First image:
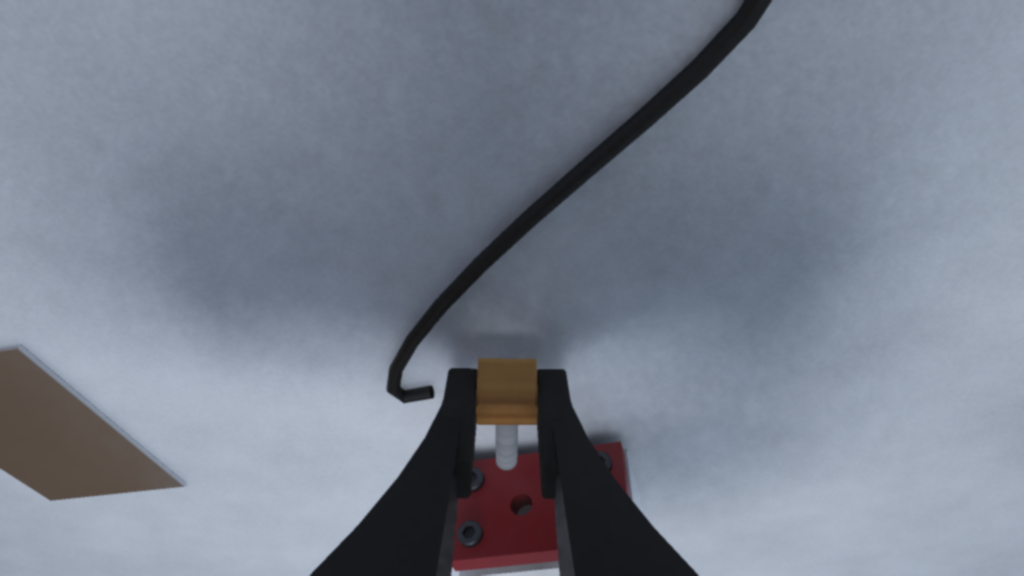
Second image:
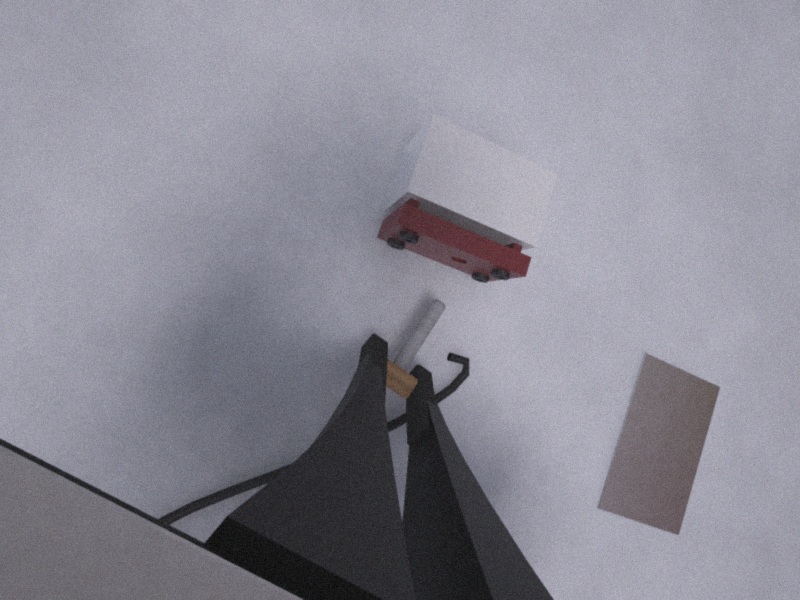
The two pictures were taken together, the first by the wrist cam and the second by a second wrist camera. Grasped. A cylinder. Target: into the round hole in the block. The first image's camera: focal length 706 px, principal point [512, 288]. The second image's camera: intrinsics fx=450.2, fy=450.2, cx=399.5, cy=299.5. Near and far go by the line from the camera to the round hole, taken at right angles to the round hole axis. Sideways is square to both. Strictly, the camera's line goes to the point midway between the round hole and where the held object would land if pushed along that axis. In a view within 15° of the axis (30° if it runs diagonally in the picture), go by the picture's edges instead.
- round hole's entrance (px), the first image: [521, 504]
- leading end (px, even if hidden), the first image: [506, 461]
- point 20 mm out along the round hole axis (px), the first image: [497, 464]
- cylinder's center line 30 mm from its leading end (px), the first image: [507, 384]
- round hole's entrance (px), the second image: [458, 260]
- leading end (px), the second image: [440, 302]
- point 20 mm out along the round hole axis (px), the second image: [439, 321]
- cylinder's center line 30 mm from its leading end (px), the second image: [388, 383]
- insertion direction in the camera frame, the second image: [0.31, -0.94, 0.11]
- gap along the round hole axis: 14 mm
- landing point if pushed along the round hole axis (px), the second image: [453, 261]
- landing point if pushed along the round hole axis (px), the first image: [522, 489]
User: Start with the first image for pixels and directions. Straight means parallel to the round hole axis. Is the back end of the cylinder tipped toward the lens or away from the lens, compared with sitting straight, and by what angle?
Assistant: Toward the lens, 7°
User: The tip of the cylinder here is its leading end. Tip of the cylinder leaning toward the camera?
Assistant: No
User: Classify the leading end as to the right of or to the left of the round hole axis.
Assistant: right
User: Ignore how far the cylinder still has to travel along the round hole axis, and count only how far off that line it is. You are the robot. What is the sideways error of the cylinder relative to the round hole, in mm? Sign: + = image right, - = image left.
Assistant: +2 mm
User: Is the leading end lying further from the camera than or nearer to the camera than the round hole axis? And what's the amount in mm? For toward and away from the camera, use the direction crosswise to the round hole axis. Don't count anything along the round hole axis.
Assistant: further, 3 mm
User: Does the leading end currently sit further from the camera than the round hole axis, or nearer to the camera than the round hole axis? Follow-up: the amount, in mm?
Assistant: further, 3 mm
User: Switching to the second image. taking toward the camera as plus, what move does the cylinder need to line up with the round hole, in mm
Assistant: +3 mm
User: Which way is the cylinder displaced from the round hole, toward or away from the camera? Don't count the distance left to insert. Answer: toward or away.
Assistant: away
